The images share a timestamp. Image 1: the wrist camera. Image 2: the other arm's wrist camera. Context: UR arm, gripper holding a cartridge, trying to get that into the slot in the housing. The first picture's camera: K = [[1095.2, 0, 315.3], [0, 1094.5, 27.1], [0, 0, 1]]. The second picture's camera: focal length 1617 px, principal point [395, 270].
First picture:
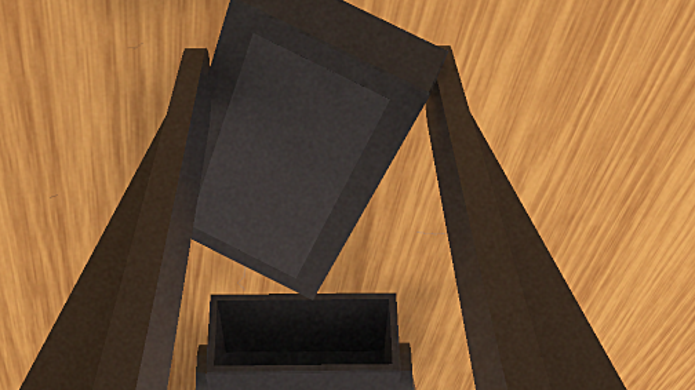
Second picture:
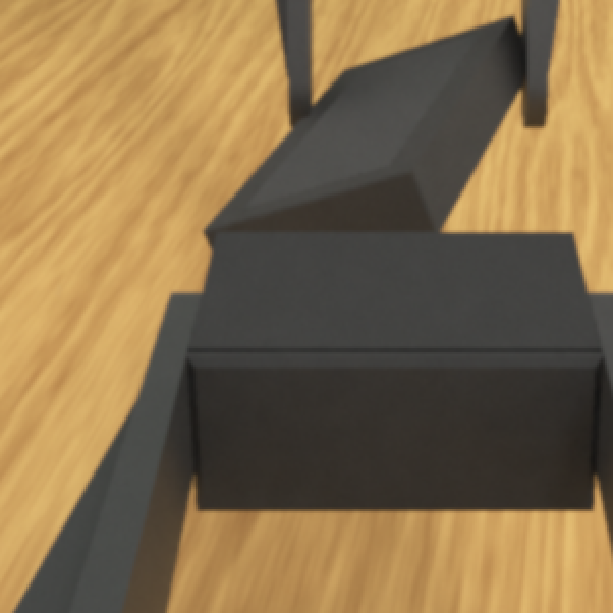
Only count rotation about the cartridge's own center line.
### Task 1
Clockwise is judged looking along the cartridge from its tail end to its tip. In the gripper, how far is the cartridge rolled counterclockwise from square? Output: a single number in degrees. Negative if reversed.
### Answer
-22.5

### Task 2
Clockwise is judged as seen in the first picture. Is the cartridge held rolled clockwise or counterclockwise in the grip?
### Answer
Clockwise

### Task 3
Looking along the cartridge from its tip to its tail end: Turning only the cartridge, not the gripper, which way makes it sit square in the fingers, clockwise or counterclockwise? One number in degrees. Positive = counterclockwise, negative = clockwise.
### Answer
-22.5

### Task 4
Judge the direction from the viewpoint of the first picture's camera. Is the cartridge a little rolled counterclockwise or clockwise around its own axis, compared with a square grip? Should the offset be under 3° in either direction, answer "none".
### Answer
Clockwise
